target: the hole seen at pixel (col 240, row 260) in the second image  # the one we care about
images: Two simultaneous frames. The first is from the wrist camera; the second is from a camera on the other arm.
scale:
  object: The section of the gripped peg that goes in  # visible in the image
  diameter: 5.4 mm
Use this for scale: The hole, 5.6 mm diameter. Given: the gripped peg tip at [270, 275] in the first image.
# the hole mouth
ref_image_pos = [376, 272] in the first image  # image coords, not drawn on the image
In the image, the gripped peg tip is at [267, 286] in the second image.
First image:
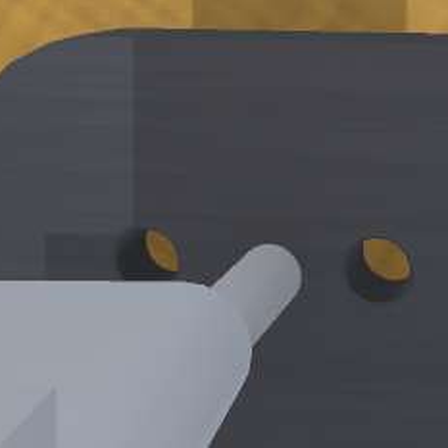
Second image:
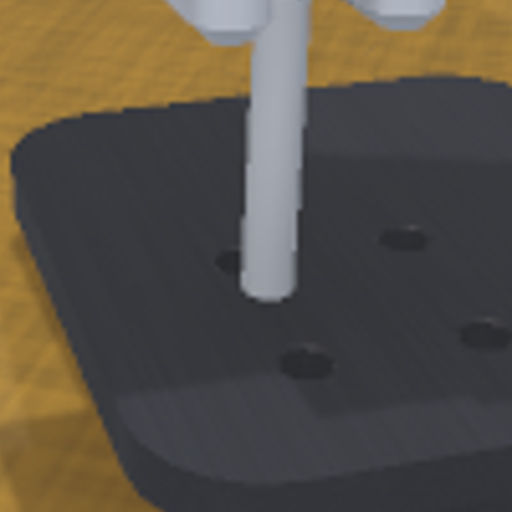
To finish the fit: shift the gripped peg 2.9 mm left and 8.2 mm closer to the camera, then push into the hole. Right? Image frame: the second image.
Not yet. That move goes the wrong way. Move the gripped peg 2.9 mm left and 8.2 mm farther from the camera. Then guide it straight in.
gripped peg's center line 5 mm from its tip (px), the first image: [248, 298]
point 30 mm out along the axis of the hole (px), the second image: [248, 1]
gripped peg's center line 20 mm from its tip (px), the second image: [276, 110]
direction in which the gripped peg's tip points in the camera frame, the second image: [-0.02, 0.91, 0.41]
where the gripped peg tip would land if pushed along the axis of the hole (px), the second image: [266, 300]
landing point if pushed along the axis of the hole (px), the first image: [277, 268]
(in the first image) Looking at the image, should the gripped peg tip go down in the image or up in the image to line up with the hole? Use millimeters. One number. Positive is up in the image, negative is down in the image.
0.0
